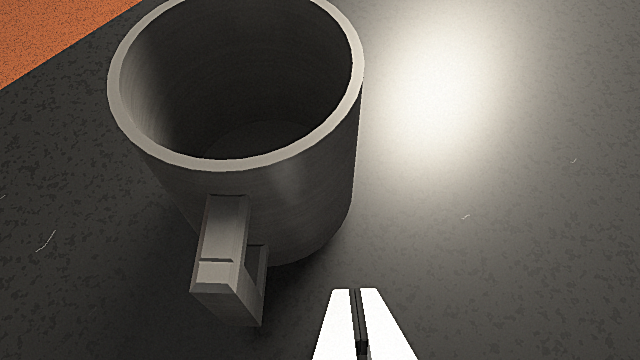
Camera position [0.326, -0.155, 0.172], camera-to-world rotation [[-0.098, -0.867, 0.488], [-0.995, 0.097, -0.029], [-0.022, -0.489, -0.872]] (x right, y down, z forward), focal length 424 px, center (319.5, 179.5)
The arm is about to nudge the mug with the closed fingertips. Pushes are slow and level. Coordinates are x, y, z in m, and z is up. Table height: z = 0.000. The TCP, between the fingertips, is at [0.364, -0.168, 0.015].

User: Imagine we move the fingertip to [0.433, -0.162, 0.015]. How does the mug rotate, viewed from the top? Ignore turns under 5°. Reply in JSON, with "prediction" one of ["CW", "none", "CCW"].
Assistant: {"prediction": "CCW"}

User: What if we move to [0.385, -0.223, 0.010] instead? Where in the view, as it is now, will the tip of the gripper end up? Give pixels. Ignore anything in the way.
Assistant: [480, 233]

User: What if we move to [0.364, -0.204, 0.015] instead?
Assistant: [451, 284]
